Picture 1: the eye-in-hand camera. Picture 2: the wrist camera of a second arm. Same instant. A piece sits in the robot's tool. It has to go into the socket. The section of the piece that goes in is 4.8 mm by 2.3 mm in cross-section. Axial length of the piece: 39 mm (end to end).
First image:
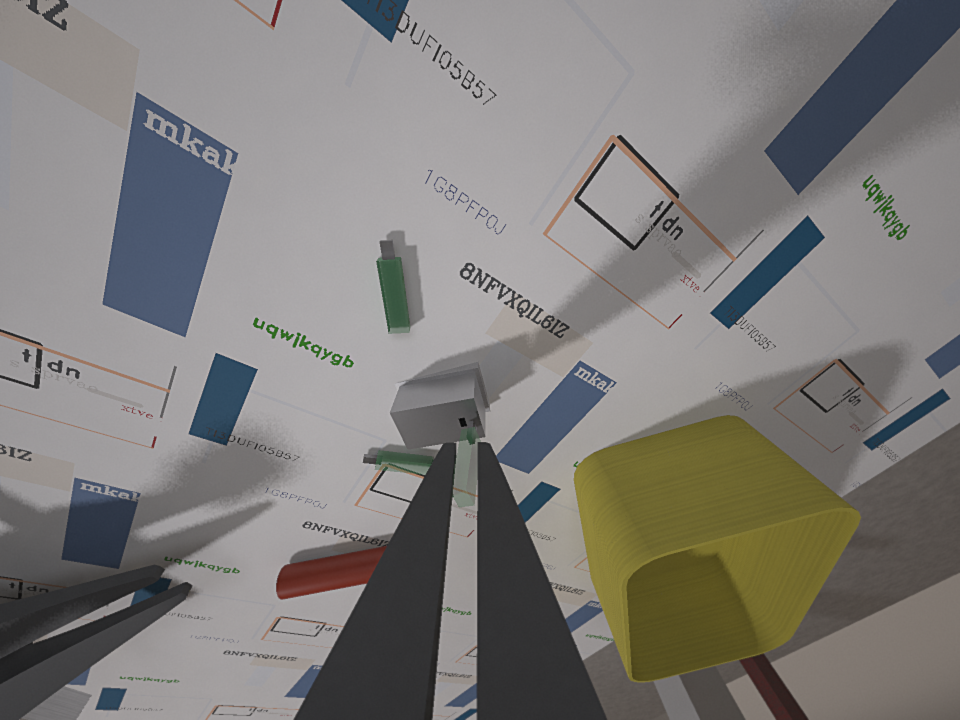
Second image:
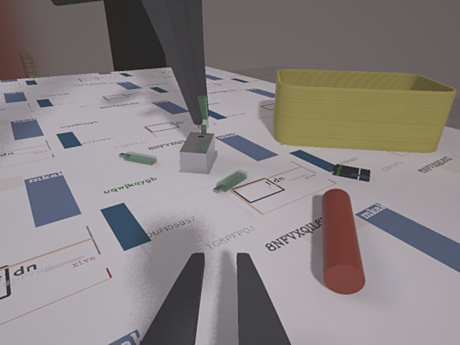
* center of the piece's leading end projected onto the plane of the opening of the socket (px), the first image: (472, 424)
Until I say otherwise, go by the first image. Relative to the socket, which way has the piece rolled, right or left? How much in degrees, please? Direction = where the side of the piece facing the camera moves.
Can't tell exactly from this view: somewhere between 18 degrees left and 13 degrees right. A closer look or another angle would help.
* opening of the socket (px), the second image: (201, 136)
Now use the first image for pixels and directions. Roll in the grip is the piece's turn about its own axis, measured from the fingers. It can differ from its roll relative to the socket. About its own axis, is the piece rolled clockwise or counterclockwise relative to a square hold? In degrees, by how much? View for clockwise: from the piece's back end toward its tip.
Hard to tell from this view: probably between 4 degrees counterclockwise and 35 degrees counterclockwise. A closer look or another angle would help.
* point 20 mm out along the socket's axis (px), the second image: (199, 117)
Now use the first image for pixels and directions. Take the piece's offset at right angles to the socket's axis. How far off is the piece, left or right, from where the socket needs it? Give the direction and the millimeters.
4.7 mm right
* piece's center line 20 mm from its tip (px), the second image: (202, 115)
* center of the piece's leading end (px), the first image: (472, 424)
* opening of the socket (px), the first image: (462, 422)
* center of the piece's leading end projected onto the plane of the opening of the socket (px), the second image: (204, 134)
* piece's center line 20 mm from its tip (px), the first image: (468, 458)
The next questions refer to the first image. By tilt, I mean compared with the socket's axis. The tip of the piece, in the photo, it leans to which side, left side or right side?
right
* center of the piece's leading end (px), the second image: (204, 134)
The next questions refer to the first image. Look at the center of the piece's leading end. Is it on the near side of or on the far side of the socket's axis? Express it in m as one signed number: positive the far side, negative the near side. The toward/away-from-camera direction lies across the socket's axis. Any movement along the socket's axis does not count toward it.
0.0007
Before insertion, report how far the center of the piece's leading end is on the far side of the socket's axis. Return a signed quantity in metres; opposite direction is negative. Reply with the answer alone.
0.0007
